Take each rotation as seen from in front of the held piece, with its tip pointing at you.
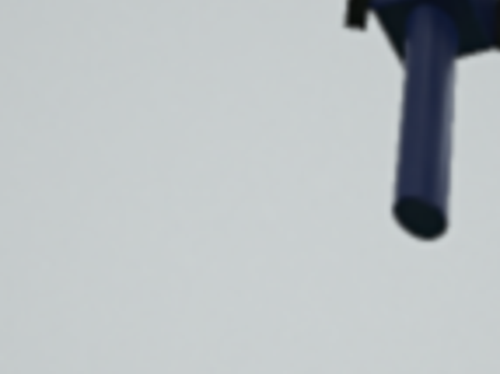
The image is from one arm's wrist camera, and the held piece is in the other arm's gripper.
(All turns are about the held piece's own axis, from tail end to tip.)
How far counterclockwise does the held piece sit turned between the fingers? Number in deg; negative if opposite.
32
